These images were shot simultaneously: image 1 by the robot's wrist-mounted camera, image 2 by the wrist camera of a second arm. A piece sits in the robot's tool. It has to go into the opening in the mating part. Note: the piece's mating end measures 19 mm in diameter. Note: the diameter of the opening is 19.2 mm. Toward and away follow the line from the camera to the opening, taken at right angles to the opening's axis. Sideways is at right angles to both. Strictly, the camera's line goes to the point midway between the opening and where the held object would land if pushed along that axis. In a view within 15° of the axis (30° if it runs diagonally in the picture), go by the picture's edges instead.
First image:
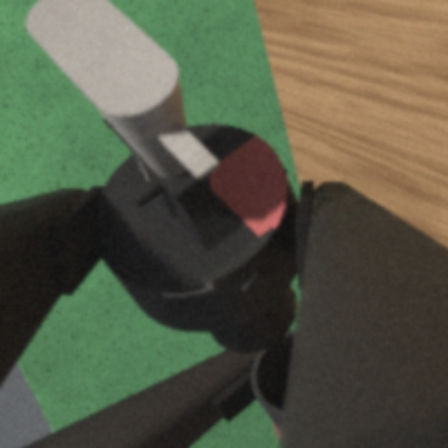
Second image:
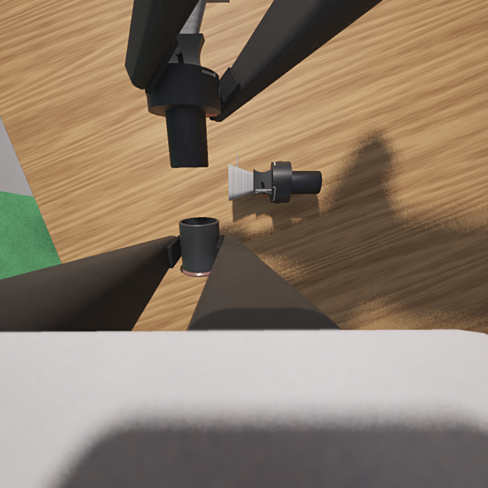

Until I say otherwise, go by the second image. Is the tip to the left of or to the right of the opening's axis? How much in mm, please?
left, 2.9 mm

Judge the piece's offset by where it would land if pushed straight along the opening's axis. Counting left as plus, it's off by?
2.9 mm
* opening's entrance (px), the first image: (296, 371)
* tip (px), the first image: (253, 312)
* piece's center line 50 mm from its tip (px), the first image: (166, 162)
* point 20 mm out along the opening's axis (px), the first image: (275, 334)
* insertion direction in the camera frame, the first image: [0.18, 0.54, 0.82]
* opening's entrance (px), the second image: (199, 220)
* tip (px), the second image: (189, 167)
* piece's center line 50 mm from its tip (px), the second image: (180, 50)
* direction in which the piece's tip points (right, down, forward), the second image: [0.02, 0.95, 0.30]
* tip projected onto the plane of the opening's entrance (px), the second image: (193, 221)
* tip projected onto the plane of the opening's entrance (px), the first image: (285, 367)

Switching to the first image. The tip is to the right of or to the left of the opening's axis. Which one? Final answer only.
left

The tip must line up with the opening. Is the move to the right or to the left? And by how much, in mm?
right, 1.7 mm
